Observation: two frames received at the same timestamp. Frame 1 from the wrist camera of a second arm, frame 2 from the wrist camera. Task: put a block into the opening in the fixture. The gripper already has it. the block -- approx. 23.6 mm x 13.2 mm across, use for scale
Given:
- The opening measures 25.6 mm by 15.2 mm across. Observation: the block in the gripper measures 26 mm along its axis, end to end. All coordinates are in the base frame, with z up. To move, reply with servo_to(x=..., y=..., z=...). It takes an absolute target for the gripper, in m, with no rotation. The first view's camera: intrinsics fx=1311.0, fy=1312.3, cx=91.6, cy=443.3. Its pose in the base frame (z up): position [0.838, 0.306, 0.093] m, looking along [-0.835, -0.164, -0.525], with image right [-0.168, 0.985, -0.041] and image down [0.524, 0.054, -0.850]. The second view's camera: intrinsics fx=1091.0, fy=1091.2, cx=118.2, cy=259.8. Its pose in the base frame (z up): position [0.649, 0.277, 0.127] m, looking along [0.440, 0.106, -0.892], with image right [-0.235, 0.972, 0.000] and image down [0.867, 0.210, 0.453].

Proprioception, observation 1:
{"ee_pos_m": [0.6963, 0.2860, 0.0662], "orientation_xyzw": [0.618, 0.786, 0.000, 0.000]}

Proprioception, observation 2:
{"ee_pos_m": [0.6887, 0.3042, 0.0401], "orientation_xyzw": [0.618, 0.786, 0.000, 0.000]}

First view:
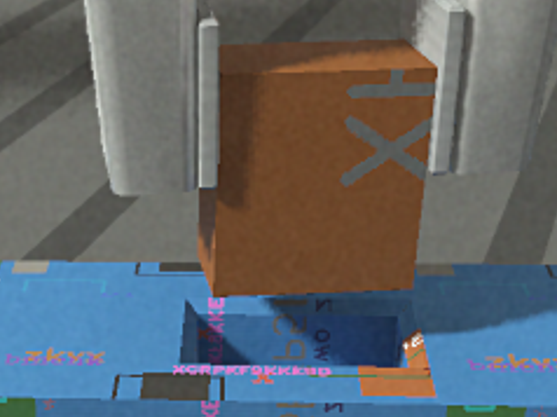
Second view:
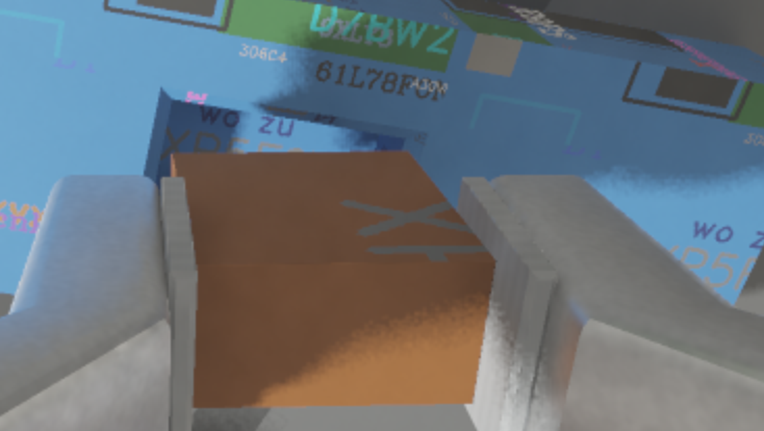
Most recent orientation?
[0.618, 0.786, 0.000, 0.000]

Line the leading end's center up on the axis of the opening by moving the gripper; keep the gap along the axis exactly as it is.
servo_to(x=0.6894, y=0.3042, z=0.0401)

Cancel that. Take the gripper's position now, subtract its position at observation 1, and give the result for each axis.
[-0.0076, 0.0182, -0.0261]

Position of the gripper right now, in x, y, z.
[0.6887, 0.3042, 0.0401]

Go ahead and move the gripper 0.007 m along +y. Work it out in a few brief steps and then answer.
Now at [0.6887, 0.3042, 0.0401]
Move by [0.0000, 0.0070, 0.0000]
x: 0.6887 + 0.0000 = 0.6887
y: 0.3042 + 0.0070 = 0.3112
z: 0.0401 + 0.0000 = 0.0401
Answer: servo_to(x=0.6887, y=0.3112, z=0.0401)
